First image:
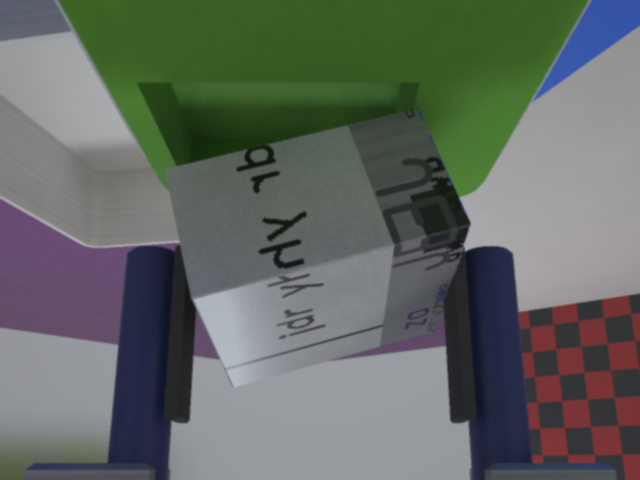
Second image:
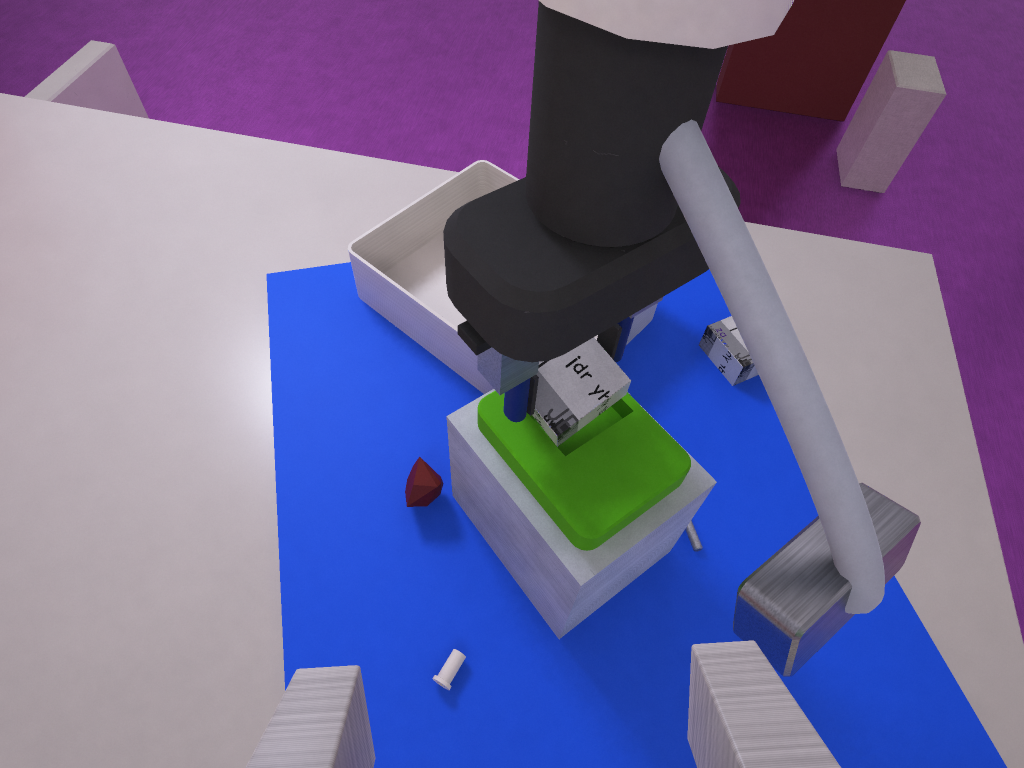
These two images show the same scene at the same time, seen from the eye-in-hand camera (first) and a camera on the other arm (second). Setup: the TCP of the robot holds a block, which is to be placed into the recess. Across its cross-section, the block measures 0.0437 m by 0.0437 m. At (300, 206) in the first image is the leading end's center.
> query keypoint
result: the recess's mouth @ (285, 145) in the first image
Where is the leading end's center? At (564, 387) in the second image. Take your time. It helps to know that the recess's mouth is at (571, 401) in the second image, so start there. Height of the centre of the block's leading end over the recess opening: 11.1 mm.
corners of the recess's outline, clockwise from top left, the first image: (136, 82), (420, 82), (391, 191), (188, 191)
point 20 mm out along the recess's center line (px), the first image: (283, 243)
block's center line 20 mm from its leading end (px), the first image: (329, 296)
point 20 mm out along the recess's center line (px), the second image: (576, 379)
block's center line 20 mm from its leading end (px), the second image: (565, 375)
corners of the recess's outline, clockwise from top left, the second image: (509, 392), (577, 353), (633, 411), (565, 456)
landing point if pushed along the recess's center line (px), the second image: (562, 399)
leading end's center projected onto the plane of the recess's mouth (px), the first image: (301, 154)

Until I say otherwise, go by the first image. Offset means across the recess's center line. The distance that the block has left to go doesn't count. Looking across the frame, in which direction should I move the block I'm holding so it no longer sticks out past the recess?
To the left.

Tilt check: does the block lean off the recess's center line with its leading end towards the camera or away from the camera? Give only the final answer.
away

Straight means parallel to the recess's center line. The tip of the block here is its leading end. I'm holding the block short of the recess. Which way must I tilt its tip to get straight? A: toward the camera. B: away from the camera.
A

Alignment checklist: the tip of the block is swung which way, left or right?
left

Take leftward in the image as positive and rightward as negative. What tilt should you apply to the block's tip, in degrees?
-15.3°

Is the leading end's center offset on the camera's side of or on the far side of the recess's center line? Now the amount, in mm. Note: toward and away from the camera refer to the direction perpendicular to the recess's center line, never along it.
far side, 3.7 mm

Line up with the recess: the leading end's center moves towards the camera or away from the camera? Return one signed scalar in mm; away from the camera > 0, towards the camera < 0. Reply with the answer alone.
-3.7
